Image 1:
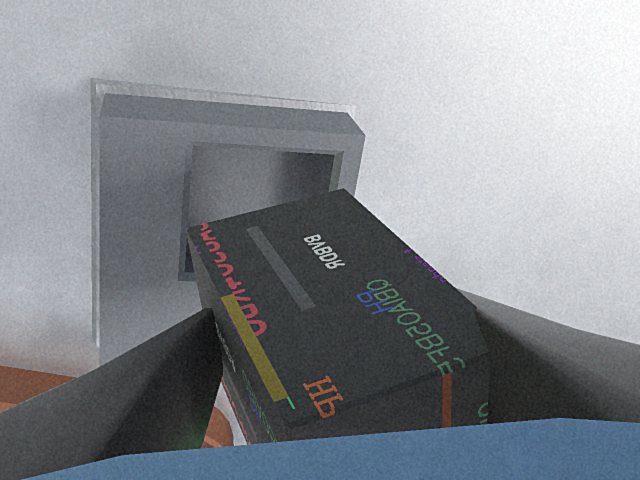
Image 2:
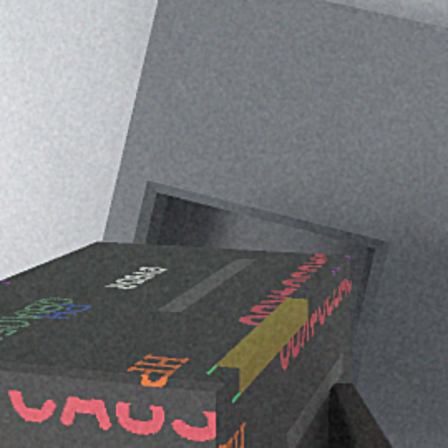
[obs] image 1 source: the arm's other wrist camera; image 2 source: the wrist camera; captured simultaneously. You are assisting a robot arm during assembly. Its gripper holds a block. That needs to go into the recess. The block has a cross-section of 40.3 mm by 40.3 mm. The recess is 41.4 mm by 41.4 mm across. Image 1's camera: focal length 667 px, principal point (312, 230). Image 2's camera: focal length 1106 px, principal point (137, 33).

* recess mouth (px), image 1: (258, 217)
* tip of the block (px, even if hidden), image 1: (276, 276)
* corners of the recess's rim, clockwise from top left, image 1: (193, 148), (336, 157), (316, 277), (184, 275)
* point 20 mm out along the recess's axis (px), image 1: (268, 250)
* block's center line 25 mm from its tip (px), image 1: (312, 329)
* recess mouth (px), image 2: (238, 331)
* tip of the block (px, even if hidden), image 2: (220, 379)
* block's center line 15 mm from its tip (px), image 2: (191, 407)
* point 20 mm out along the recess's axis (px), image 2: (228, 358)
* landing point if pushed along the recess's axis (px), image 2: (238, 329)
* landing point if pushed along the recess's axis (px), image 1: (259, 218)

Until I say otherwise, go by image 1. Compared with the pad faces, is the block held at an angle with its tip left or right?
left

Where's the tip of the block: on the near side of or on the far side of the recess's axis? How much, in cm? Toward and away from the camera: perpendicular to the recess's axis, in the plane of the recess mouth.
0.03 cm to the far side

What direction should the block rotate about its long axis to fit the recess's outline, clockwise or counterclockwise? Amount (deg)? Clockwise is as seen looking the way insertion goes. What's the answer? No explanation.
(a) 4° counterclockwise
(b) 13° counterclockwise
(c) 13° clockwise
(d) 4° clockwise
c

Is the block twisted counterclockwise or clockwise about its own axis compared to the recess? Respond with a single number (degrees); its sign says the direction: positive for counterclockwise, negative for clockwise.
13

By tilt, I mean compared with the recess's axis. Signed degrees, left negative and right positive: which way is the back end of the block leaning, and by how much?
+10°

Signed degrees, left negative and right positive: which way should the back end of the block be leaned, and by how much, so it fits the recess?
-10°
